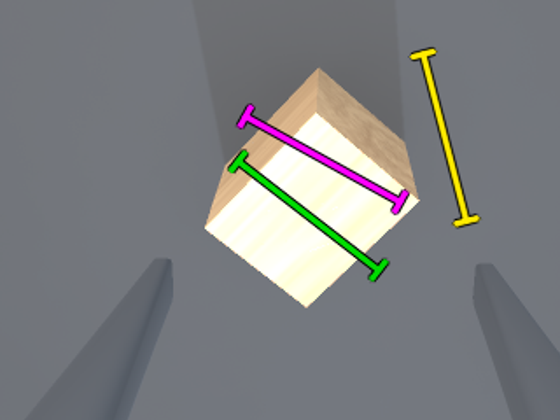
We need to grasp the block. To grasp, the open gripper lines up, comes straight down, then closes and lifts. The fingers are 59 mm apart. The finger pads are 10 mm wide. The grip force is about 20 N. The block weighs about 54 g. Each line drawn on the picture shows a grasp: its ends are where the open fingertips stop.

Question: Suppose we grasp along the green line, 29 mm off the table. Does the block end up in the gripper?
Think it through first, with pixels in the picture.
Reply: Open fingertips: (238, 161) and (378, 270)
Way in: clear.
The fingers overlap it by 16 mm from their tips.
Width at the pads: 41 mm
Once gripped, the pads press on it head-on.
Weight: about 54 g
Center of mass: (312, 181), 7 mm horizontally from the middle of where it's gripped
The pads can hold that.
Answer: Yes.
